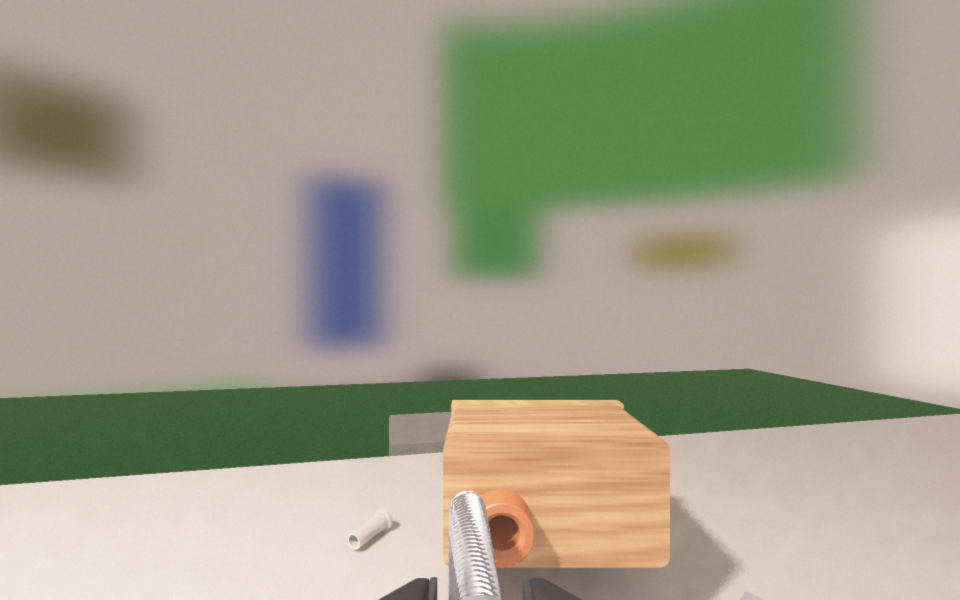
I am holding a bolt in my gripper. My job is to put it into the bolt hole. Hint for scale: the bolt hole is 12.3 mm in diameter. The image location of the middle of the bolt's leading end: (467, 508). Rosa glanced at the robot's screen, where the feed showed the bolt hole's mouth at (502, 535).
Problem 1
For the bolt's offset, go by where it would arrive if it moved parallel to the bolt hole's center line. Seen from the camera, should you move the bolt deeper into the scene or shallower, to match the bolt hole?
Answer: Deeper
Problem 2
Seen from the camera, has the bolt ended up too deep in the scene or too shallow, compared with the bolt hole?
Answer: Too shallow
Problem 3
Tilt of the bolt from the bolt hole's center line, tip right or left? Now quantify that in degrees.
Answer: left, 4.0°
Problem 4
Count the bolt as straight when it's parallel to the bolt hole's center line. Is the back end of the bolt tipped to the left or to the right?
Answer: right
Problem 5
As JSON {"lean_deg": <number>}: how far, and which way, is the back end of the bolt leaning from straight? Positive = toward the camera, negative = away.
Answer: {"lean_deg": 1.6}
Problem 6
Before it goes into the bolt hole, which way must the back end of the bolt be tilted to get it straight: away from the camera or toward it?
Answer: The back end must be tilted 1.6° away from the camera.
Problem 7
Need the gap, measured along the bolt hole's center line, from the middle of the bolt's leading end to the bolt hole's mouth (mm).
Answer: 7.3 mm
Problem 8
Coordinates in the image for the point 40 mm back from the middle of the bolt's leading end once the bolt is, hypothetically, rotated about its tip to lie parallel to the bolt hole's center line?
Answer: (462, 593)
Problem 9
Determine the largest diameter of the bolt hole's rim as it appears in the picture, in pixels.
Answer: 36 px
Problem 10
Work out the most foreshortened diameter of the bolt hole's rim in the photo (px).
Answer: 36 px
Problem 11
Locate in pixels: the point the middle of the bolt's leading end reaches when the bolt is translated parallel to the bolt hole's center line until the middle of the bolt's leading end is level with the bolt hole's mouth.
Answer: (467, 497)
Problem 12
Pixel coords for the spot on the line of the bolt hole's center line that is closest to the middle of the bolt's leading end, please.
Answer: (503, 548)
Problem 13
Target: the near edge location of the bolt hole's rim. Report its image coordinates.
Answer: (501, 517)
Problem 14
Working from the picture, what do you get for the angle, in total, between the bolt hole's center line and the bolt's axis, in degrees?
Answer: 4.3°
